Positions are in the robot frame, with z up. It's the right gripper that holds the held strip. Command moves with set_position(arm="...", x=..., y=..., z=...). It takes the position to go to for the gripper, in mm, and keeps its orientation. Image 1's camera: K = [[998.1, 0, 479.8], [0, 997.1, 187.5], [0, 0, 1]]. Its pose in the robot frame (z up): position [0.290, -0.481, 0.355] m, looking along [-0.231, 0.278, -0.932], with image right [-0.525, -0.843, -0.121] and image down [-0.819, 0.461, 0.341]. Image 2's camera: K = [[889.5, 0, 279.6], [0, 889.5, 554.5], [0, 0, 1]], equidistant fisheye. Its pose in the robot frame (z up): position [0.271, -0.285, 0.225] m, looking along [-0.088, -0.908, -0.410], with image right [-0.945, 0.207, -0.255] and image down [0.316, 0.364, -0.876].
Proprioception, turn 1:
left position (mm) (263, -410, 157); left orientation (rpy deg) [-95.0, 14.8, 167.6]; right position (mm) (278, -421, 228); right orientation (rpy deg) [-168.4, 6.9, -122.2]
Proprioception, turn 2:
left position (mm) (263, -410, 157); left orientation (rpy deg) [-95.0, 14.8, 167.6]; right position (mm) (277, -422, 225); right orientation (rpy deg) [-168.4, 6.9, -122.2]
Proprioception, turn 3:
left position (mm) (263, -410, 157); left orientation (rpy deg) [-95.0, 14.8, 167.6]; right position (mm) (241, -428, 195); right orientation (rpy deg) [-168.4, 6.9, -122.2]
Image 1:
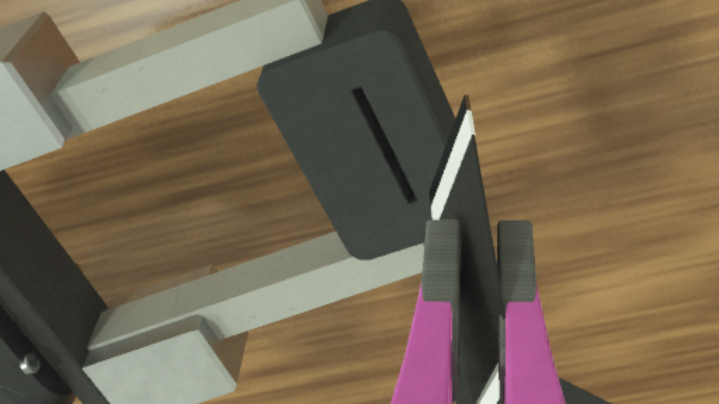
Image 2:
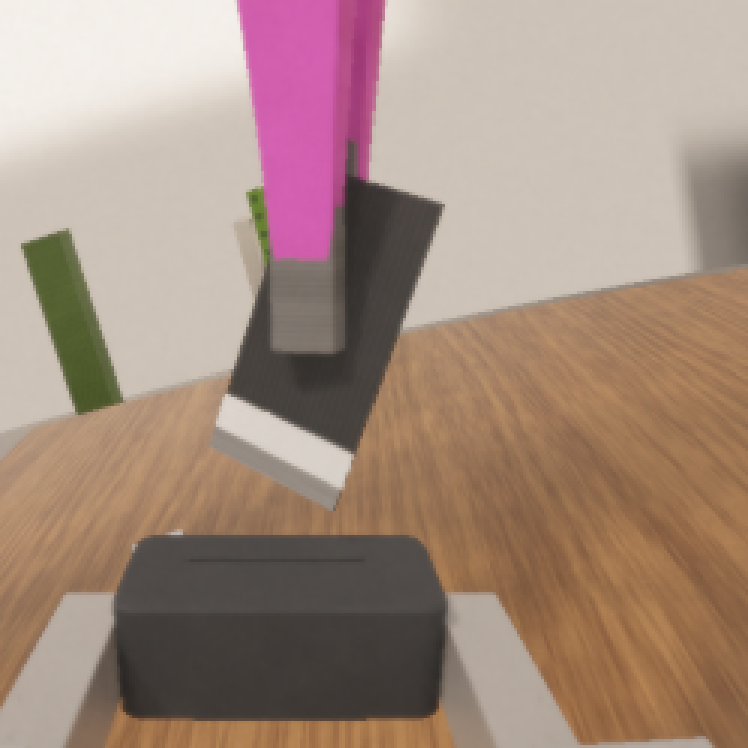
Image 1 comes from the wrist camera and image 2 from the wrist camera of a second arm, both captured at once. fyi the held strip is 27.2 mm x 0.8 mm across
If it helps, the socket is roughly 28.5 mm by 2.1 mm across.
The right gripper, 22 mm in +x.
set_position(arm="right", x=263, y=-428, z=195)
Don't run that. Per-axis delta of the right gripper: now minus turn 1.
(-37, -7, -33)
